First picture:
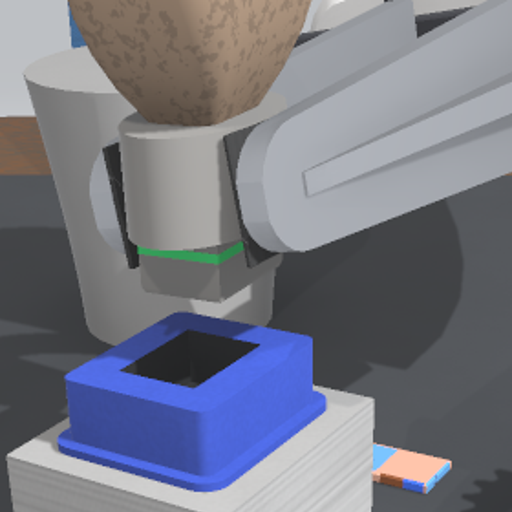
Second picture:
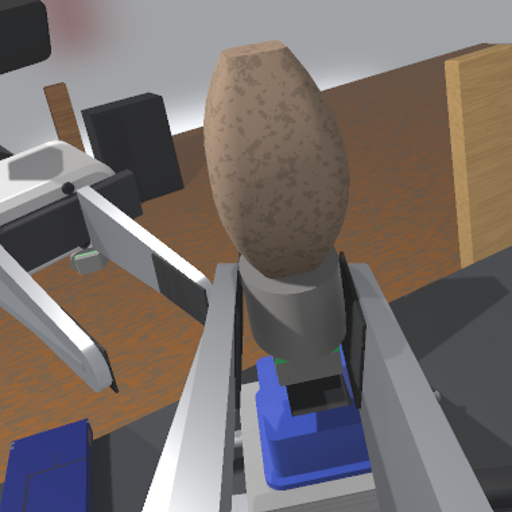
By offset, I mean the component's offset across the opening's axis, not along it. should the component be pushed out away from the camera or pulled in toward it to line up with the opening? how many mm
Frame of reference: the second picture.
pushed out away from the camera, 4.2 mm
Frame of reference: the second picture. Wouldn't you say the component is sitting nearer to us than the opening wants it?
Yes
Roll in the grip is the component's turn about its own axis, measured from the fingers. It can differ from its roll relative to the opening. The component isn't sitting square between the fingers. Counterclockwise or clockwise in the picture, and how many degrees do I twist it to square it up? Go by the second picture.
Clockwise, 7°
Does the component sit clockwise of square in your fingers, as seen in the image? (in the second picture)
No
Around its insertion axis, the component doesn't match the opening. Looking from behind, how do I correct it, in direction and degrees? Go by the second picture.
Clockwise by 2°
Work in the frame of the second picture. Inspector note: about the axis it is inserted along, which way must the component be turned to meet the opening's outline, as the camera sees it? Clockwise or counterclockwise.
clockwise
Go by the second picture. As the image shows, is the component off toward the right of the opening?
No
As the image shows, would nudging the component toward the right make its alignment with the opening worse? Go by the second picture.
No
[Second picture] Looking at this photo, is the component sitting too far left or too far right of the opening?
It's sitting too far left.
